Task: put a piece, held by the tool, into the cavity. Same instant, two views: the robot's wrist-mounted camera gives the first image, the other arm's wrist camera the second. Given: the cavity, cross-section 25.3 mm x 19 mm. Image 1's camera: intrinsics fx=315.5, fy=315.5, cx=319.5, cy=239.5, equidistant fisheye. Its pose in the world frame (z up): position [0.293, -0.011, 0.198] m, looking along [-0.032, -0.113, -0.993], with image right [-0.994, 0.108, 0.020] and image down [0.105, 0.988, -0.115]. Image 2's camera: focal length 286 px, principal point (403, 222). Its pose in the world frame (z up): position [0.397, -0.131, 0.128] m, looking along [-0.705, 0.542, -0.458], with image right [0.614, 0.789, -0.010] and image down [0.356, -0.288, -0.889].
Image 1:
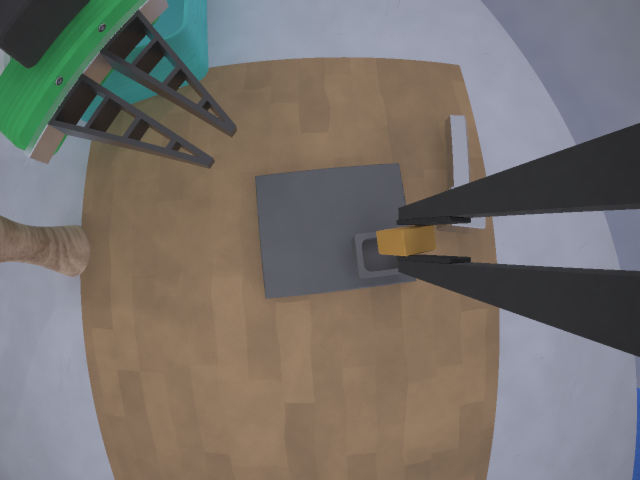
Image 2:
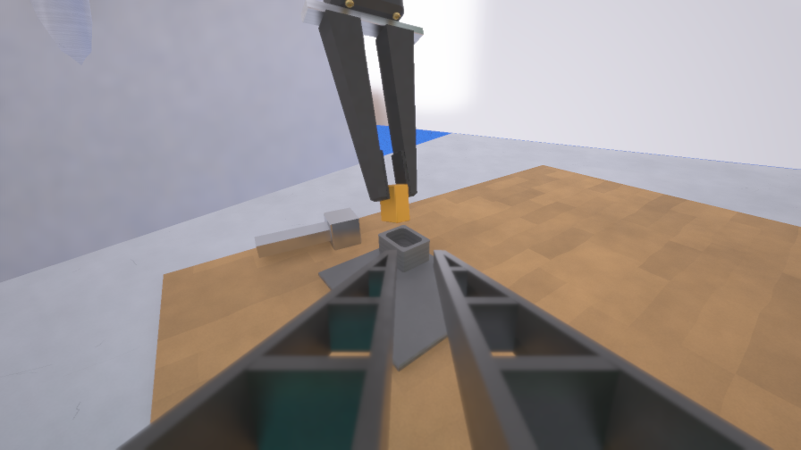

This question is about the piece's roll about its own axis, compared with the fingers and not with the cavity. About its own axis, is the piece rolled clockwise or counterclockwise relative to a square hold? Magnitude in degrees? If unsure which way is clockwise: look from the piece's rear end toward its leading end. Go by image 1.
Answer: Counterclockwise, 9°

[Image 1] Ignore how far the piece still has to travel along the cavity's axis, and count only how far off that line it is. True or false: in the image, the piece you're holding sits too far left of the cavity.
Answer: False

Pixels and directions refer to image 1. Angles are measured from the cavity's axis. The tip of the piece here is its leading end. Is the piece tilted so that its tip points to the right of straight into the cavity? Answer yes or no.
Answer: no

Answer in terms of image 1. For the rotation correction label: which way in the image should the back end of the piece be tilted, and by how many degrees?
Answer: Left, 16°

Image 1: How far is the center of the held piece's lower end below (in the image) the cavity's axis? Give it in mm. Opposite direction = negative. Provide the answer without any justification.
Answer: -5.9

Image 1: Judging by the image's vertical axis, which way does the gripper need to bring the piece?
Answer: Down

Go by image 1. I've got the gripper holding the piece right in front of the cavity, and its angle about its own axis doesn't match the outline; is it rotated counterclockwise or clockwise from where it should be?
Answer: It's rotated 4° counterclockwise from where it should be.

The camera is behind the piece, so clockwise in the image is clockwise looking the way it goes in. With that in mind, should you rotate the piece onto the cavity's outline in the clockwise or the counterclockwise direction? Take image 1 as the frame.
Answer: Rotate it in the clockwise direction.

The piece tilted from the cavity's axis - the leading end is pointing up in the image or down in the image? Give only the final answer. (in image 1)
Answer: Up

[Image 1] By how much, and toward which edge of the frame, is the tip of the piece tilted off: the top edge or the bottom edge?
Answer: 6° toward the top edge

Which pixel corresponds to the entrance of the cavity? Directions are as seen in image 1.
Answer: (384, 253)

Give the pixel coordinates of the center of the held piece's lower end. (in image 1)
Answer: (392, 240)

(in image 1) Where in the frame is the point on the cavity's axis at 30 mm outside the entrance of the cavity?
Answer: (398, 248)

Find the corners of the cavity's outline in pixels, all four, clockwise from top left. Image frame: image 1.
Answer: (360, 239), (403, 234), (407, 267), (364, 272)

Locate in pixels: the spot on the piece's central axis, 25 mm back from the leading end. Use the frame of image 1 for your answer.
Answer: (419, 240)

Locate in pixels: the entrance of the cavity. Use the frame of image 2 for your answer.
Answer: (403, 237)

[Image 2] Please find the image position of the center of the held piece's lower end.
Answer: (395, 220)

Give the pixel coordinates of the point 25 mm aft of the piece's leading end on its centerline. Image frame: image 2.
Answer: (393, 185)

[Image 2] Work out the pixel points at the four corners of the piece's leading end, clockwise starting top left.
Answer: (380, 221), (394, 218), (410, 220), (397, 223)

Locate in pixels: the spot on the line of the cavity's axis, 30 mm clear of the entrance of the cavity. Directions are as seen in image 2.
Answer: (403, 199)

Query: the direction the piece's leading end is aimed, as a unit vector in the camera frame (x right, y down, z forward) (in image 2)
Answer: [0.06, 0.98, 0.17]

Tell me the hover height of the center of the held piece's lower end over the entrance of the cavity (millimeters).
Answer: 14.8 mm

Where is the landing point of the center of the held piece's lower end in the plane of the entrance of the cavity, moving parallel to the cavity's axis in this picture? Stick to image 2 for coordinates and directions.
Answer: (395, 238)

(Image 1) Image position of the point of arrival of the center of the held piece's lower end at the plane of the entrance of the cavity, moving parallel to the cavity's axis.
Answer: (386, 243)
